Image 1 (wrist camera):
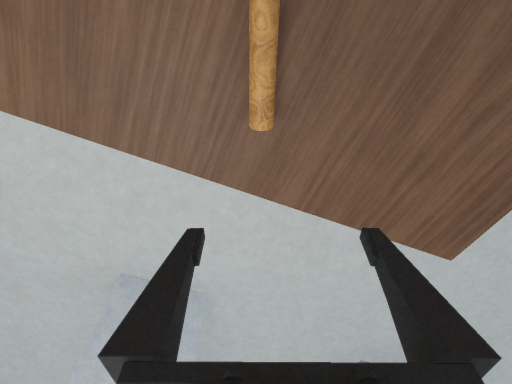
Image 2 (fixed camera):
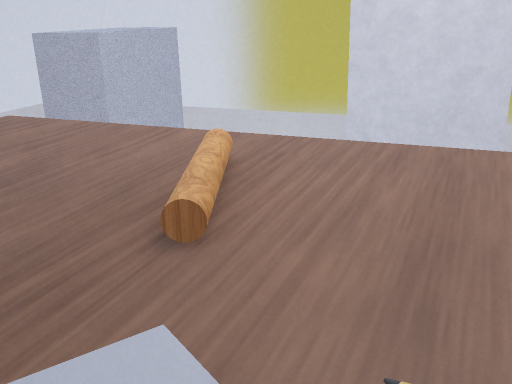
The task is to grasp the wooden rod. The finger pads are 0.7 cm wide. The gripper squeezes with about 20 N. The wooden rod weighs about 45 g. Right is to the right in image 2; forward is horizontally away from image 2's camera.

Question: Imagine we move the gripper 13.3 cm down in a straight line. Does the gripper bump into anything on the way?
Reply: No.
